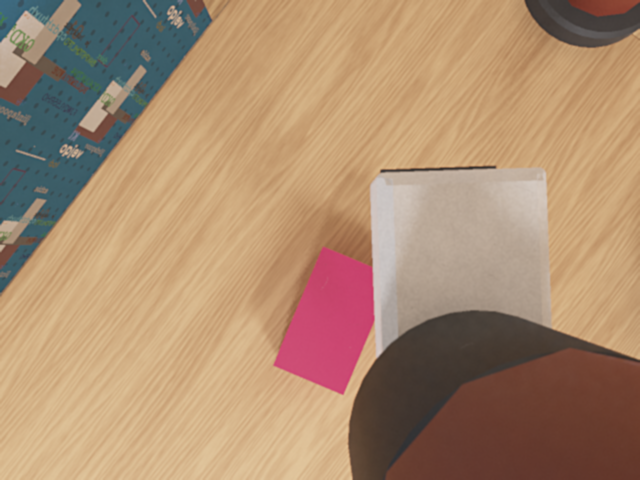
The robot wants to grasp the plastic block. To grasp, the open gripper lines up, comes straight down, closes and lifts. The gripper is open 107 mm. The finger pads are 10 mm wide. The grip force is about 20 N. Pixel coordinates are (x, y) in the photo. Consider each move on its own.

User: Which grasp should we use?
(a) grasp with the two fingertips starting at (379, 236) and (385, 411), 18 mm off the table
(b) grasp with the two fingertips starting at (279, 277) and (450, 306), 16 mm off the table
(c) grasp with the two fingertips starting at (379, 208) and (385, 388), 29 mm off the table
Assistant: (b)
